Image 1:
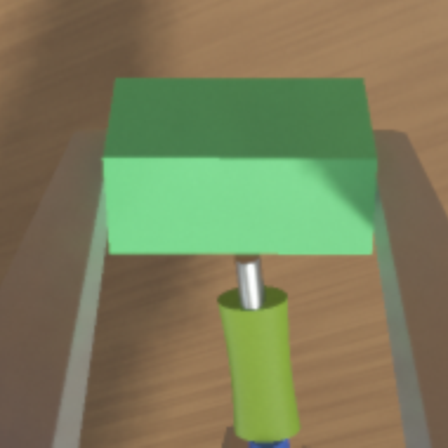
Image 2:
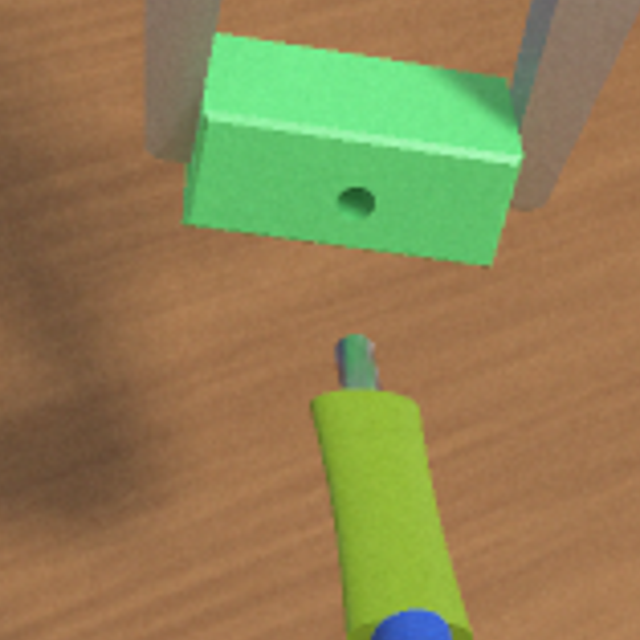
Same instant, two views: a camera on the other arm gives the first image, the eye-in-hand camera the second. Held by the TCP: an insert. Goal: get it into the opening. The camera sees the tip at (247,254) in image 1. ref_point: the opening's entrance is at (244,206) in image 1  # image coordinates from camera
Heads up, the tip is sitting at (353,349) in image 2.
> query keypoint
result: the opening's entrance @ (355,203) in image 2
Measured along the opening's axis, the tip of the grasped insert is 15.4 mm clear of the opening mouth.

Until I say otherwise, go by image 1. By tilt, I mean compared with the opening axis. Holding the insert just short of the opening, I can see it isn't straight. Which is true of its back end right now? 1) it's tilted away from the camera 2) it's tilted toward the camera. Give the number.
2
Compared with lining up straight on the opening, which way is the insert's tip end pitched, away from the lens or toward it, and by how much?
Away from the lens, 2°
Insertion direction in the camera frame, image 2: [-0.07, -0.48, 0.87]
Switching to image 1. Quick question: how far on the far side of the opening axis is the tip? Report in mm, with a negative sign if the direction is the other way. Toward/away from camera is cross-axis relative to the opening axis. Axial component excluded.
6.1
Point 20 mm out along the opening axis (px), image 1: (245,315)
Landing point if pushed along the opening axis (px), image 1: (247,171)
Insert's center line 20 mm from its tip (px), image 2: (382,497)
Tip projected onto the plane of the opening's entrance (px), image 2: (348,251)
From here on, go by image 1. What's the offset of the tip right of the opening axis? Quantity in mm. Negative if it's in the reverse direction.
0.3
